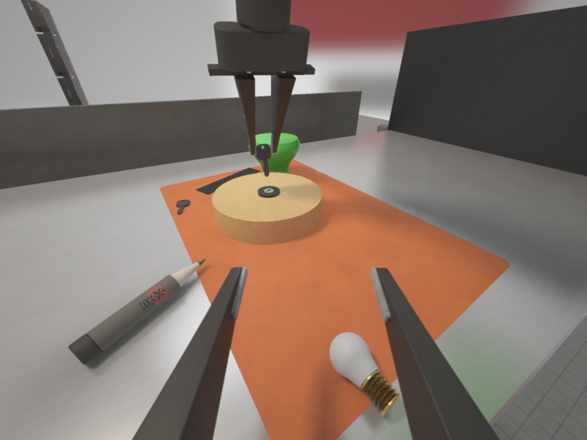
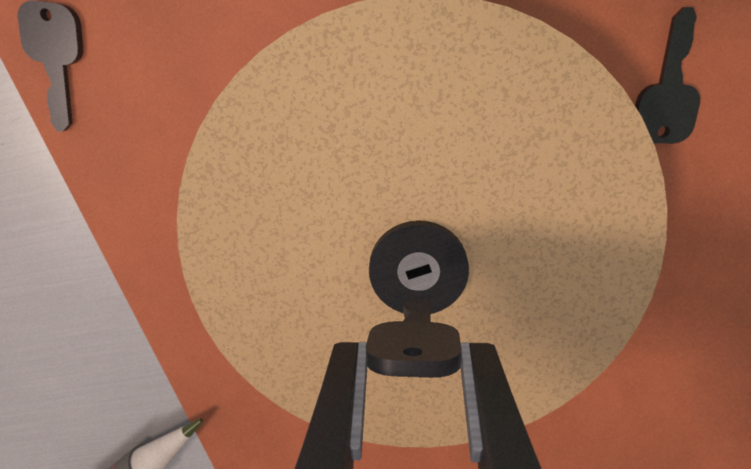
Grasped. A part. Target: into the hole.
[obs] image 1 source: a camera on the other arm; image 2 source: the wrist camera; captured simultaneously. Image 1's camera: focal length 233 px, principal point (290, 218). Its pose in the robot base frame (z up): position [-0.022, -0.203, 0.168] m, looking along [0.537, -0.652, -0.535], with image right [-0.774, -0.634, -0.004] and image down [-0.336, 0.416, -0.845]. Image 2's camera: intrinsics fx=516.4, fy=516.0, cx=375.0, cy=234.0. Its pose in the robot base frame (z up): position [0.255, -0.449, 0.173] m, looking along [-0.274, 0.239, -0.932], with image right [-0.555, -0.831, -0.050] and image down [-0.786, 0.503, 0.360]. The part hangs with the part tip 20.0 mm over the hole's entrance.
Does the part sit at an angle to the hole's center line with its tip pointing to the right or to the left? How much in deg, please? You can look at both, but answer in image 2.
2 degrees right
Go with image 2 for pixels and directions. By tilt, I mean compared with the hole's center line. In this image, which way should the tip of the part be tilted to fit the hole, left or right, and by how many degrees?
Left, 2 degrees
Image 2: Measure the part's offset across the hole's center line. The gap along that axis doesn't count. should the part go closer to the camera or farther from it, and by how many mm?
farther from the camera, 2.5 mm
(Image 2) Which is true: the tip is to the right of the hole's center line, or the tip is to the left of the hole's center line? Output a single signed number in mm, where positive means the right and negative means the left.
-0.8
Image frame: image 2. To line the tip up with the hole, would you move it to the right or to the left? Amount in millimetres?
0.8 mm right
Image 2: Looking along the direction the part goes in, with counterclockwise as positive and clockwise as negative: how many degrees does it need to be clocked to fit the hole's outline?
19°
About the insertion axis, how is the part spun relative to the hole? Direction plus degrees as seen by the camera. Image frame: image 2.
CW 19°
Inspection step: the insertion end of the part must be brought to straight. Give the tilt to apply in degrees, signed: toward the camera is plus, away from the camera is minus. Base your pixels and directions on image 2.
8°
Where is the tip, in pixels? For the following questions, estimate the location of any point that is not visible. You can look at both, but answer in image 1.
(266, 176)
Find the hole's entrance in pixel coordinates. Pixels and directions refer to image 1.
(268, 190)
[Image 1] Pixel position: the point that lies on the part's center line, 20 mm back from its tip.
(264, 162)
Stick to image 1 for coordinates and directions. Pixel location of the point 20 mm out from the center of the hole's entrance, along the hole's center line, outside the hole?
(267, 177)
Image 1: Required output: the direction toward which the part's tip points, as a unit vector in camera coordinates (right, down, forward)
[0.10, 0.90, 0.43]
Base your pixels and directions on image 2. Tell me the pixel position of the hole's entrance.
(418, 271)
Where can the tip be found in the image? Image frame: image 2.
(417, 294)
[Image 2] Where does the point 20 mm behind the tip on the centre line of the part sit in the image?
(415, 322)
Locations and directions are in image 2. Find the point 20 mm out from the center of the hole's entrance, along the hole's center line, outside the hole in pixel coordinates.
(420, 302)
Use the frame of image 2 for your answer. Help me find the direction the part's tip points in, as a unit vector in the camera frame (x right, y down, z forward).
[0.10, -0.22, 0.97]
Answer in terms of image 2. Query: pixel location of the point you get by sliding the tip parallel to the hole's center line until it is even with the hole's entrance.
(415, 264)
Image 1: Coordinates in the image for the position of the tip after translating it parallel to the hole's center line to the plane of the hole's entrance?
(267, 189)
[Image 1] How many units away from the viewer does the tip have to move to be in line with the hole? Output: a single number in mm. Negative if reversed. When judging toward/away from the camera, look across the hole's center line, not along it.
-2.2
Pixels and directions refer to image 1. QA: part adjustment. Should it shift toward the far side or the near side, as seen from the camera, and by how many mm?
Near side, 2.2 mm
